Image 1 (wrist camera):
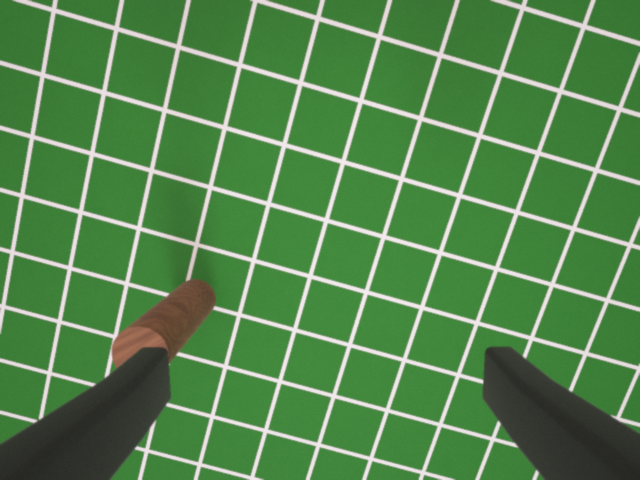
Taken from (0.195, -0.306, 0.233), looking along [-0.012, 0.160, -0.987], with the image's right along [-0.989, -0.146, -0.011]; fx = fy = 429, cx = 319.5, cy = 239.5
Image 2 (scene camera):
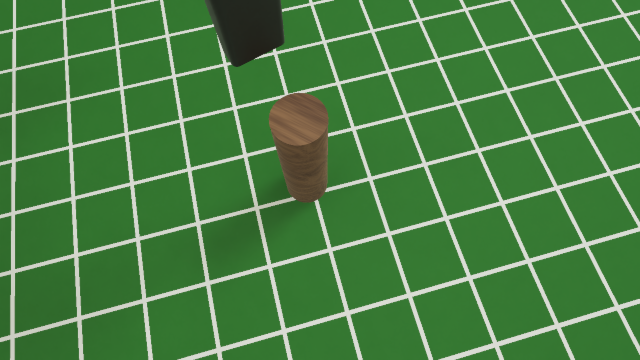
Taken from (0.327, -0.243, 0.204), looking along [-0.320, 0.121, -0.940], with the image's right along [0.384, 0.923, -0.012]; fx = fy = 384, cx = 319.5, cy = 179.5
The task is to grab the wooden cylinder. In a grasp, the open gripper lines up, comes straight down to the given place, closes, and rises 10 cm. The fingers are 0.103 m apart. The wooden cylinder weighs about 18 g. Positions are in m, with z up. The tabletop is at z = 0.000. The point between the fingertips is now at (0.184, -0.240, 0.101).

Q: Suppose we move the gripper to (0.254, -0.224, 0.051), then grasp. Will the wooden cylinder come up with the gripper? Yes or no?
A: Yes

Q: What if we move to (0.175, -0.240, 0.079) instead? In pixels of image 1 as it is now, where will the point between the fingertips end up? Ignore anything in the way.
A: (351, 351)

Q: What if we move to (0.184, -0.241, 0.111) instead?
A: (326, 388)

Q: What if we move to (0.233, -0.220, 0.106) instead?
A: (167, 419)
